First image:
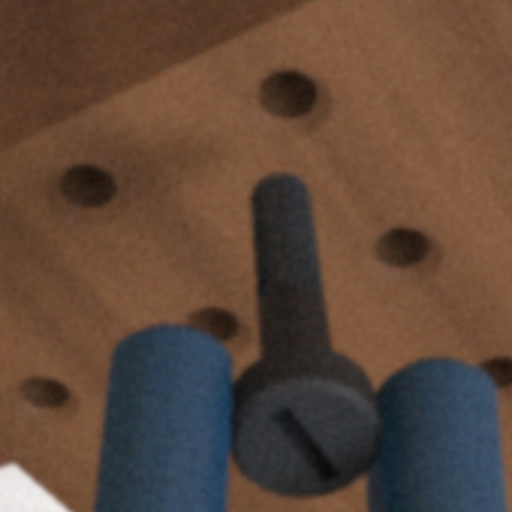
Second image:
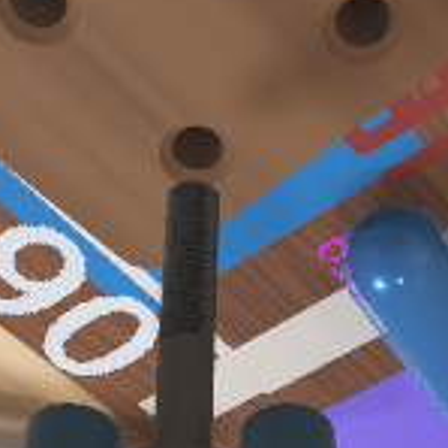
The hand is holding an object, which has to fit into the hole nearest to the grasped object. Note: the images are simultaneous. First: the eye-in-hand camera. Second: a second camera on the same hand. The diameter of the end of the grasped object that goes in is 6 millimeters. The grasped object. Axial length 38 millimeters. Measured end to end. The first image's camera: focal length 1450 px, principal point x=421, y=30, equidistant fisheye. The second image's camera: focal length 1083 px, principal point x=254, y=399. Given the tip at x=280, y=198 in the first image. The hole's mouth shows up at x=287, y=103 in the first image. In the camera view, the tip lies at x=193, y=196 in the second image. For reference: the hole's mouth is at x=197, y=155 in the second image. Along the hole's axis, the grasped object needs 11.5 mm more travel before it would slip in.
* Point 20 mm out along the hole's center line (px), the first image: x=287, y=240
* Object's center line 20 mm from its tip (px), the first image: x=292, y=311
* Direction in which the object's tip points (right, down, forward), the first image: [-0.13, -0.37, 0.92]
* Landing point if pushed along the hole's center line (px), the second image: x=197, y=136
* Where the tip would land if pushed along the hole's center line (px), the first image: x=281, y=123
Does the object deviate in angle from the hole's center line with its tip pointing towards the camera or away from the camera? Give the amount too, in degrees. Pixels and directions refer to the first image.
13.3° away
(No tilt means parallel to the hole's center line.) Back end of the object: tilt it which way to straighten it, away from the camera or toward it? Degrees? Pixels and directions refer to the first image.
Away from the camera, 13.3°
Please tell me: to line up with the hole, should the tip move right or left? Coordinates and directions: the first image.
Right
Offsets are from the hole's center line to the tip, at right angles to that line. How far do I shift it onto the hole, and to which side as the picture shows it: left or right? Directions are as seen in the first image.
0.6 mm to the right
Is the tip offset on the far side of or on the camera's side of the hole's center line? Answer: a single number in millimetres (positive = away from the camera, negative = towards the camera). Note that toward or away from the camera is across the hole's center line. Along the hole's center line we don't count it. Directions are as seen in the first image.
2.5
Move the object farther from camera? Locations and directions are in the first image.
No
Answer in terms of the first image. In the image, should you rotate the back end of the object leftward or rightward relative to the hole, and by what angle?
Leftward, 2.9°
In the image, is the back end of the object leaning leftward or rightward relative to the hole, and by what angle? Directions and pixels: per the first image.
Rightward, 2.9°
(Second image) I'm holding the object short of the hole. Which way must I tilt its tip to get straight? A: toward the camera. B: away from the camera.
B
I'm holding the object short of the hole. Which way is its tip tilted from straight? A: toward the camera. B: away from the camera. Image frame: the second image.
A
